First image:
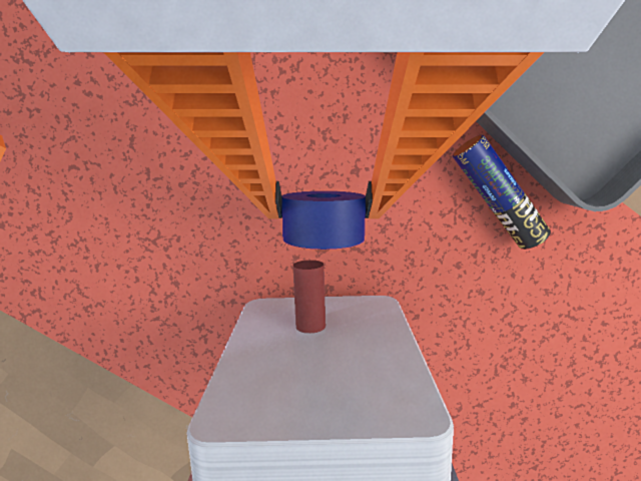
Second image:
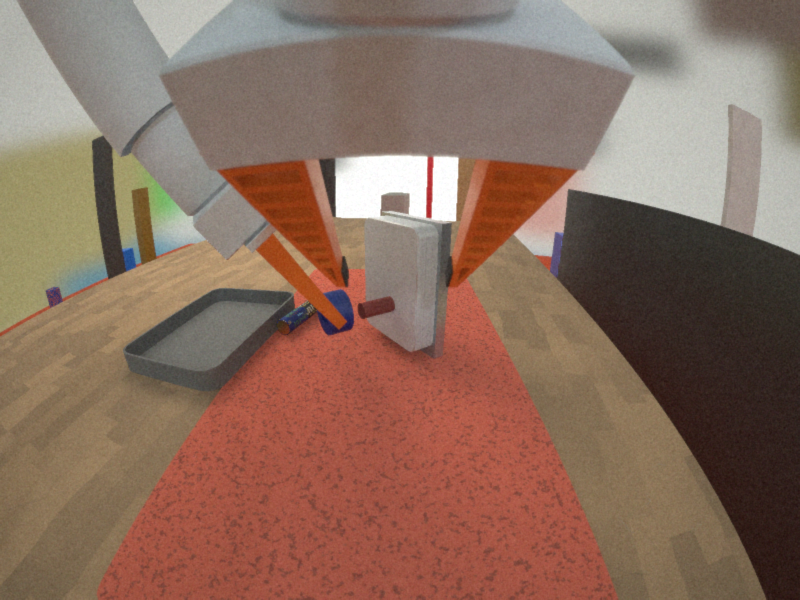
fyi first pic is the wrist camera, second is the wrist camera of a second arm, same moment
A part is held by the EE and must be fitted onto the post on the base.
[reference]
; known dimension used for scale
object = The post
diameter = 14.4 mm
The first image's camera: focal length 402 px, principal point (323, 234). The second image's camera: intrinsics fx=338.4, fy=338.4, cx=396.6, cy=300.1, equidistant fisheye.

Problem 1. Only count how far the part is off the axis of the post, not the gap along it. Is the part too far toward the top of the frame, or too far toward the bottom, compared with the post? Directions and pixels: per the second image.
Too far toward the top
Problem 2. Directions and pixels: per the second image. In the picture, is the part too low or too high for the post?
It's too high in the picture.
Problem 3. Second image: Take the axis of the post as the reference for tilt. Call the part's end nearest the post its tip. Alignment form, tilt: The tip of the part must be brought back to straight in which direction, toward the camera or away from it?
The tip must be brought back 2° away from the camera.
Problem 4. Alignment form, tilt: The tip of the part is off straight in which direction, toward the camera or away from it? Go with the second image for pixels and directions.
The tip is off straight by 2° toward the camera.
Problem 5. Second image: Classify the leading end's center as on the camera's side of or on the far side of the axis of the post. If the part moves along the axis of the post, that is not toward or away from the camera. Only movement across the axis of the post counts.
Far side
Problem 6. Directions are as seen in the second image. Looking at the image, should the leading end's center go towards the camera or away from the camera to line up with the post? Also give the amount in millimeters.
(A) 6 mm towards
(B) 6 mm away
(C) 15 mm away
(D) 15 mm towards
A
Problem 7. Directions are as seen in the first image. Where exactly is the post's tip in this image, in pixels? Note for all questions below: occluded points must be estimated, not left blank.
(308, 264)
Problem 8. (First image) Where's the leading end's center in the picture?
(323, 239)
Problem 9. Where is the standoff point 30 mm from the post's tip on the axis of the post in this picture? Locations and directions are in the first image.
(305, 200)
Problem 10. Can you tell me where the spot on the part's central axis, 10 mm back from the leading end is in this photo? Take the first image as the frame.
(323, 217)
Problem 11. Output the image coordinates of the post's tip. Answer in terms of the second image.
(361, 311)
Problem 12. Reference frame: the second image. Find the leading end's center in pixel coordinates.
(344, 309)
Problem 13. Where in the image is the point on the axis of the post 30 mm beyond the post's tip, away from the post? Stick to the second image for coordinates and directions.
(330, 318)
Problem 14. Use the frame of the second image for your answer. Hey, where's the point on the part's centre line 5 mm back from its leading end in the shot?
(339, 311)
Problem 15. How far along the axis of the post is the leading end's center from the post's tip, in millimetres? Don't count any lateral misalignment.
12 mm
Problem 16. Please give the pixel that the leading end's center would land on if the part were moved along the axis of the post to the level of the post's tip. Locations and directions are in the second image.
(357, 306)
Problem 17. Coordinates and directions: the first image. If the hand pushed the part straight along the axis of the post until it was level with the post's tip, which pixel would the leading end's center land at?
(324, 265)
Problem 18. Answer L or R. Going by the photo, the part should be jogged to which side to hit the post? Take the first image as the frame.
L
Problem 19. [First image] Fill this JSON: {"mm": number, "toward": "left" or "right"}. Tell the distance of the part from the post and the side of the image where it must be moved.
{"mm": 7, "toward": "left"}
